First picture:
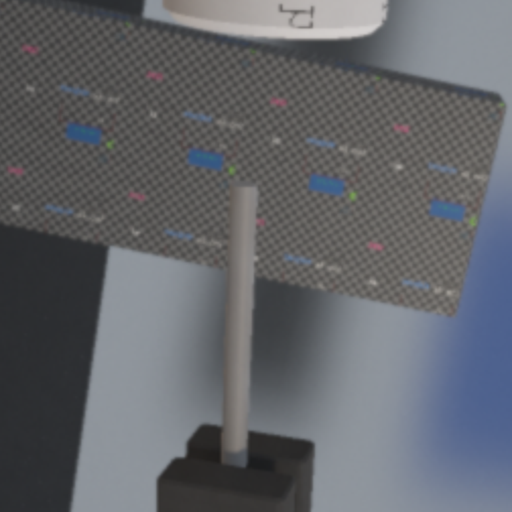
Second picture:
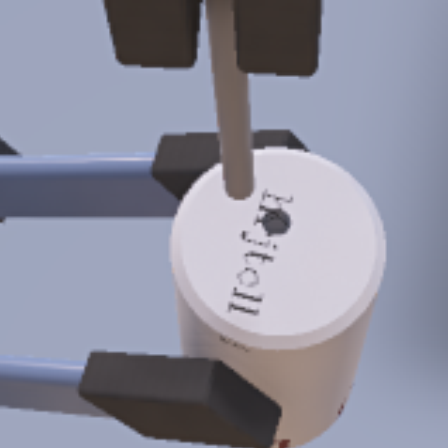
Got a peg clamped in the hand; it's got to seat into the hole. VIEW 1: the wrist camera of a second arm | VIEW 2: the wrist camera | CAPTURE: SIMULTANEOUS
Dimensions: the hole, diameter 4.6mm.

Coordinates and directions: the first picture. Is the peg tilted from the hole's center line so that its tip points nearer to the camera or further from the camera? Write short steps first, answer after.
Tip at [243, 184]
30 mm back along its center line: [237, 361]
If it were straight, that would be at [238, 358]
The difference has a component of 3.3 px nearer to the camera
At about 2.69 px/mm, that's 3.3 / 2.69 = 1.2 mm
Its tail end leans asin(1.2 / 30) = 2° that way, so its tip points further from the camera
So: further
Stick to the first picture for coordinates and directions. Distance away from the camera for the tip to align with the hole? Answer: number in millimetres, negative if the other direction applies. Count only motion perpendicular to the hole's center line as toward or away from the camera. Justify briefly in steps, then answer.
The first picture: tip at [243, 184], hole at [295, 25]
The second picture: tip at [239, 186], hole at [276, 222]
Let g be the gap along the axis, d the offset away from the first picture's camera, and s the offset to the right in the first picture
s ≈ -7.0 mm
In the first picture it looks 24.7 mm out along the axis: 0.99 g - 0.14 d = 24.7
In the second picture it looks -5.5 mm across the axis (right is positive): 0.96 d + 0.29 s = -5.5
Solving: g = 24.4 mm, d = -3.6 mm
So: 3.6
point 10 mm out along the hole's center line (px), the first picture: [292, 90]
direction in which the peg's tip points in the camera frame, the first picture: [0.07, -0.96, -0.29]
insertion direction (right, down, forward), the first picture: [0.07, -0.94, -0.33]
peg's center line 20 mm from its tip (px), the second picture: [233, 116]
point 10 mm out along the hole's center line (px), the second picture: [278, 195]
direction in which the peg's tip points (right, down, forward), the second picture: [0.00, 0.24, 0.97]
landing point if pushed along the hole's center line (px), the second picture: [238, 253]
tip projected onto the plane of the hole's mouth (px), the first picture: [248, 25]
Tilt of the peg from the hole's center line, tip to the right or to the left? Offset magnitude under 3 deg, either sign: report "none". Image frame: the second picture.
none
